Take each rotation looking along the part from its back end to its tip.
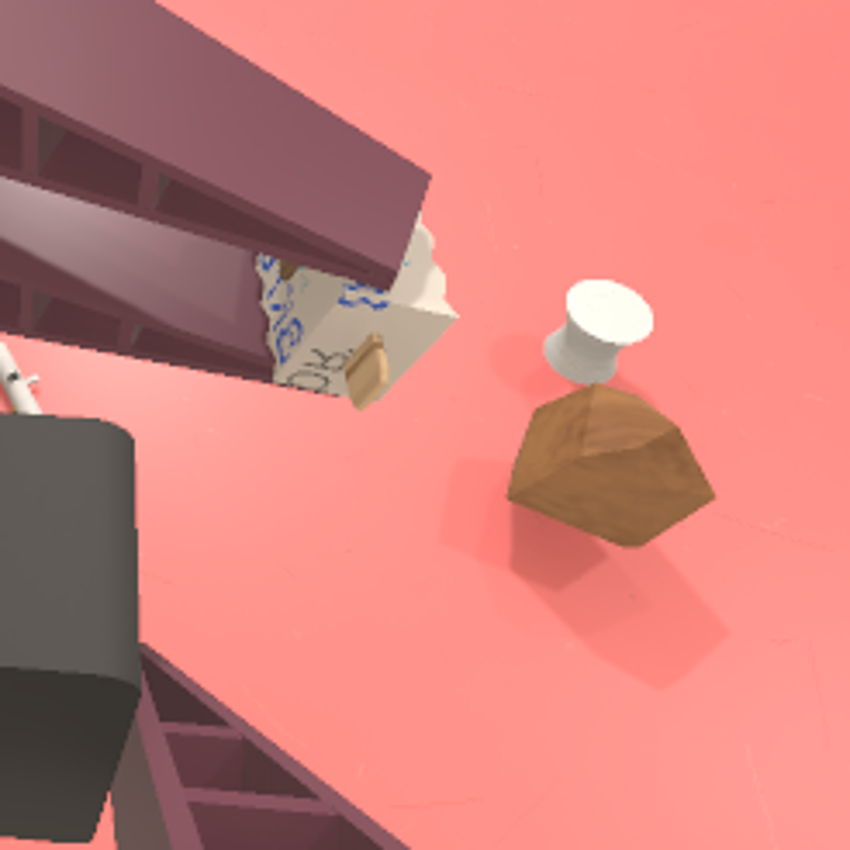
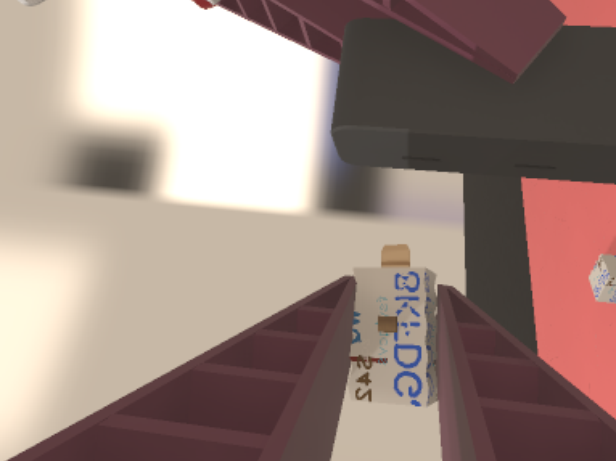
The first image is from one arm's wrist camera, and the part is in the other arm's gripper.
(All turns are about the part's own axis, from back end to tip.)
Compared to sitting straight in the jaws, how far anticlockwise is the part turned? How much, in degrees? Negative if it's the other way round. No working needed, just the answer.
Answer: 14.5

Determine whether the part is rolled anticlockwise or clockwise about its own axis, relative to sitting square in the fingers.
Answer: Anticlockwise
